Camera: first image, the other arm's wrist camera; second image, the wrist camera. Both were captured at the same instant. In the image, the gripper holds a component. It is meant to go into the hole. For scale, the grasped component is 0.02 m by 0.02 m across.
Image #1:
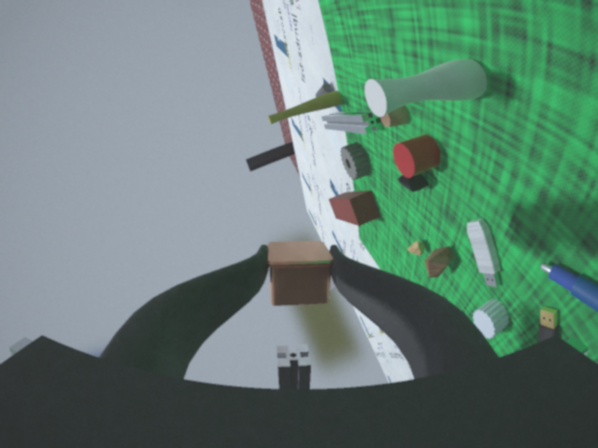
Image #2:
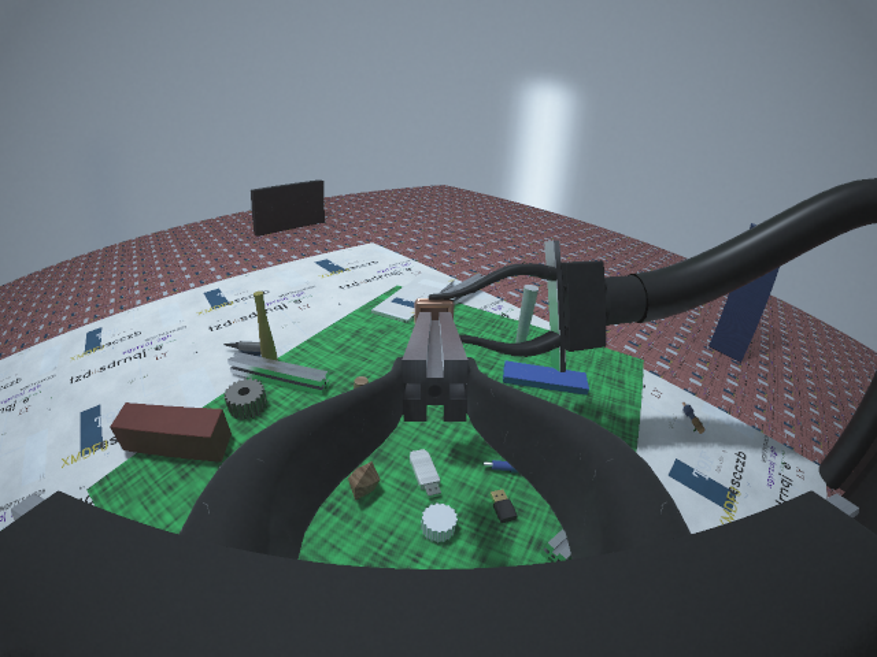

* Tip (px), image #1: (293, 355)
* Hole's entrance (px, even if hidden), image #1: (298, 291)
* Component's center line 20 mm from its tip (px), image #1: (293, 376)
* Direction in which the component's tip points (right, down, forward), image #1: [0.01, -0.97, -0.23]
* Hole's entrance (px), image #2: (434, 321)
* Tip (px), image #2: (435, 327)
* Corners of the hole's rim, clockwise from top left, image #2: (420, 308), (448, 308), (448, 335), (420, 335)
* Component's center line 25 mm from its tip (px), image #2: (435, 333)
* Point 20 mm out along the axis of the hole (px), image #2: (434, 325)
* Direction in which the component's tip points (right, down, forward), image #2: [-0.01, -0.15, 0.99]
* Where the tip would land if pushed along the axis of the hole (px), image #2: (435, 318)
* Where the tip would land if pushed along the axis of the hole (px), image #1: (293, 292)

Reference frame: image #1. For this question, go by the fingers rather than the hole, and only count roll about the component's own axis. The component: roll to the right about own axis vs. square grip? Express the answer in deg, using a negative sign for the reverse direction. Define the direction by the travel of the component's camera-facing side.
0

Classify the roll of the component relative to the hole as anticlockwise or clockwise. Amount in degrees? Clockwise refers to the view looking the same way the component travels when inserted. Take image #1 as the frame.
0 deg

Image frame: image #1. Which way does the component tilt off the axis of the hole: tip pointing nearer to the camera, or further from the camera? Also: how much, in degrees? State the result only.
0 deg

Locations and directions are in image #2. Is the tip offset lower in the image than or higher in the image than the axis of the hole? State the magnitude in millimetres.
Higher, 2.7 mm

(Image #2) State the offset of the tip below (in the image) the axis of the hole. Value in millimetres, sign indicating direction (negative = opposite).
-2.7
